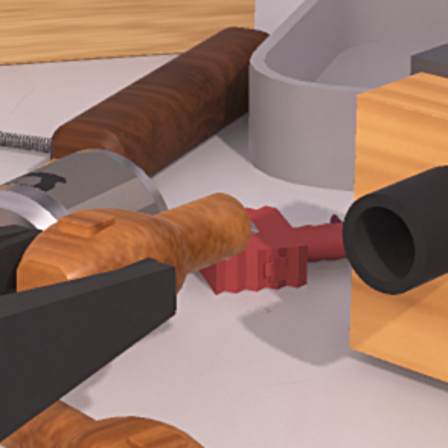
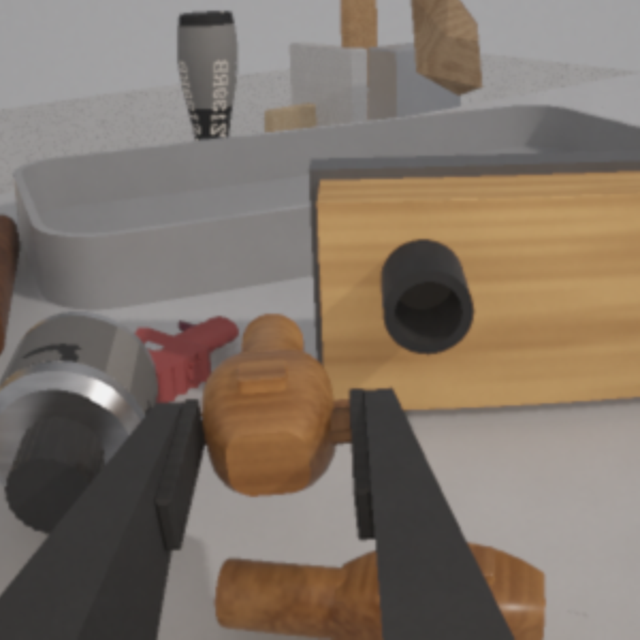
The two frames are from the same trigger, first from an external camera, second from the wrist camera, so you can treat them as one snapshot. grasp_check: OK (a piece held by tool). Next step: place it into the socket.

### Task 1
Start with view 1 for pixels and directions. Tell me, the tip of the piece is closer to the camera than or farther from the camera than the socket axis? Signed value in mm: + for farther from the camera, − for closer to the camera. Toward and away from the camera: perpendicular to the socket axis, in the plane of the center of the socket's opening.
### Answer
21.4
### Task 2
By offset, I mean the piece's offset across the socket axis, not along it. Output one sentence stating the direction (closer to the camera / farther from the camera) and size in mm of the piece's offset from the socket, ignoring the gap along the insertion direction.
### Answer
The piece is 21.4 mm farther from the camera.
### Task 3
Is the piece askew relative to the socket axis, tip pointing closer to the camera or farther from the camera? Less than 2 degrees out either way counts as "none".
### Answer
farther
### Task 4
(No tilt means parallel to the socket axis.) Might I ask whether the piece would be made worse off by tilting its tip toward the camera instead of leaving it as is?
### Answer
No
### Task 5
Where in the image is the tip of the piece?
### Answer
[226, 223]
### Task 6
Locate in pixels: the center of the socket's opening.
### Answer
[383, 244]
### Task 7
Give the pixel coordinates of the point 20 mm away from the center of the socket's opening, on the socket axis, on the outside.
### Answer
[288, 284]
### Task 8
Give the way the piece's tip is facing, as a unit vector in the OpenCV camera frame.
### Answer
[0.68, -0.22, 0.70]
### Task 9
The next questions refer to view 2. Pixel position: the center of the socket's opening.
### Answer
[428, 313]
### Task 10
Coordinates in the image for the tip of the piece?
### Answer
[272, 340]
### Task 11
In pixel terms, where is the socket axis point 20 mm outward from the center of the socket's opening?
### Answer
[439, 369]
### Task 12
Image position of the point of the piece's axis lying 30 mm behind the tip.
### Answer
[269, 429]
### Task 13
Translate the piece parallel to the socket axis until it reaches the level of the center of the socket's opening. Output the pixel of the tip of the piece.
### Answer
[275, 327]
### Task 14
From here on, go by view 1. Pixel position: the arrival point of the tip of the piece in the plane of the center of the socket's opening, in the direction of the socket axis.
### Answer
[249, 214]
